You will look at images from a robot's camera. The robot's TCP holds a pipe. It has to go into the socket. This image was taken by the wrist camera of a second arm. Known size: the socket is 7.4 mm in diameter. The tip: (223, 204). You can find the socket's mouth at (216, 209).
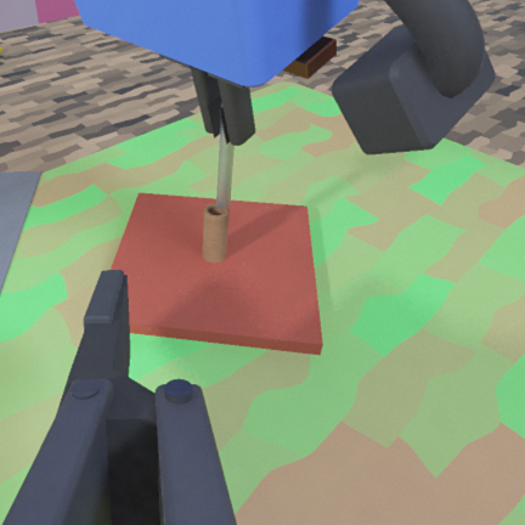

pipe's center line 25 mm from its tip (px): (226, 158)
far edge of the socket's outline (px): (217, 204)
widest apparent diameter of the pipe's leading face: 14 px
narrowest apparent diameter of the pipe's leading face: 8 px
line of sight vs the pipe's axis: 54.3°
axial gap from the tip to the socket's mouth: 0.8 mm
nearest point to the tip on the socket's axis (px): (216, 208)
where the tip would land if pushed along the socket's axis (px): (223, 205)
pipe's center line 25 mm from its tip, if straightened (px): (226, 158)
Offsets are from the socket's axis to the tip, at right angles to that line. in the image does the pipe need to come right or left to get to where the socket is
left
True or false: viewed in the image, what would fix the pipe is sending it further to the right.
False
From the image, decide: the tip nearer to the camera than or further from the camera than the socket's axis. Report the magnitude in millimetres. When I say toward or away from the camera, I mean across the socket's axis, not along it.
further, 3.3 mm
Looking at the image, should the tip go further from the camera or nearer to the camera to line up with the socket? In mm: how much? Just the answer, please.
nearer, 3.3 mm
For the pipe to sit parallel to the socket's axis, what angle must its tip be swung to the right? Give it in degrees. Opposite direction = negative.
0.0
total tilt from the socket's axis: 0.0°
